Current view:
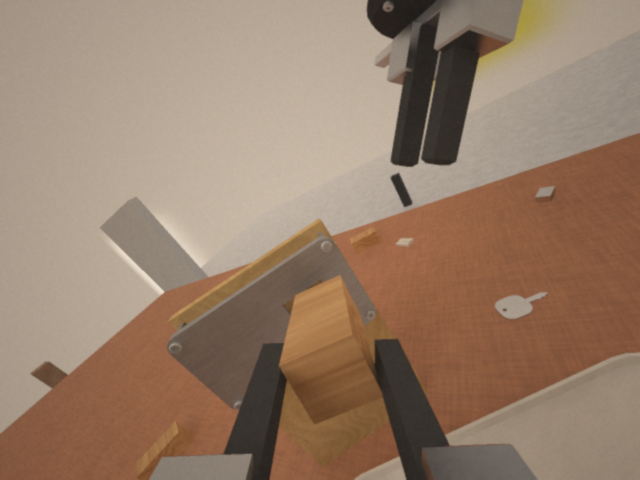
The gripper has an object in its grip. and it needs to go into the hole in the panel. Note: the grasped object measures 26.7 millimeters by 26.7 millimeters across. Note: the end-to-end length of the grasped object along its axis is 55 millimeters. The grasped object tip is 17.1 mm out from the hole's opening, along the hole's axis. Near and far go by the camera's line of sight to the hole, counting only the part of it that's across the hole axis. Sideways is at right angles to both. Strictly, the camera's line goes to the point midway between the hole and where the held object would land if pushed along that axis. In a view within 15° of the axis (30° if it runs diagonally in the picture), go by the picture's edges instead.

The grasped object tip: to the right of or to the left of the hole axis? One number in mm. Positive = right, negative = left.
8.5
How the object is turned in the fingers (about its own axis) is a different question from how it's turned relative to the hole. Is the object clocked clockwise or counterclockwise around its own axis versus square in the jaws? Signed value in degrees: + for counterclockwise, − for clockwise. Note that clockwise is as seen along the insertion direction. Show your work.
Across its leading end, its midline runs from (306, 315) to (350, 295)
Square in the fingers, that would run from (304, 306) to (352, 304)
So it's rolled about 24° counterclockwise
Final answer: 24
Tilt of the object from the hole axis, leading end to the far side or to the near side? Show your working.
Leading end at (328, 305)
50 mm back along its center line: (331, 371)
If it were straight, that would be at (362, 374)
The difference has a component of 13.5 px to the near side
At about 2.14 px/mm, that's 13.5 / 2.14 = 6.3 mm
Its rear end leans asin(6.3 / 50) = 7° that way, so its leading end points to the far side
Final answer: far side
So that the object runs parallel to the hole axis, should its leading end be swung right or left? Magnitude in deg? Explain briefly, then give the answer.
Leading end at (328, 305)
50 mm back along its center line: (331, 371)
If it were straight, that would be at (362, 374)
The difference has a component of 27.3 px left
At about 2.8 px/mm, that's 27.3 / 2.8 = 9.8 mm
Its rear end leans asin(9.8 / 50) = 11° that way, so its leading end points right
Final answer: left, 11 degrees
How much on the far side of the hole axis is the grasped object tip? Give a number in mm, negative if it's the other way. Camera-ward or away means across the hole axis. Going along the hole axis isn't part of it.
-8.2
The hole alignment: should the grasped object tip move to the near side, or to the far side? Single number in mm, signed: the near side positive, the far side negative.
-8.2
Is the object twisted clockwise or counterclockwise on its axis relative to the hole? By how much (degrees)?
clockwise, 6 degrees
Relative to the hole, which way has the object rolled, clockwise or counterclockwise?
clockwise
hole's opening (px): (313, 308)
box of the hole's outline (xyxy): [282, 279, 342, 335]
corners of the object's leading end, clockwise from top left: (295, 295), (340, 274), (360, 315), (317, 334)
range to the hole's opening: 16.3 cm
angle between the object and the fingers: 0 degrees
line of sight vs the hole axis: 32 degrees
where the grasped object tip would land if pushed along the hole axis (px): (321, 291)
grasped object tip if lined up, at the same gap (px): (319, 324)
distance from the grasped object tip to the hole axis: 11.8 mm
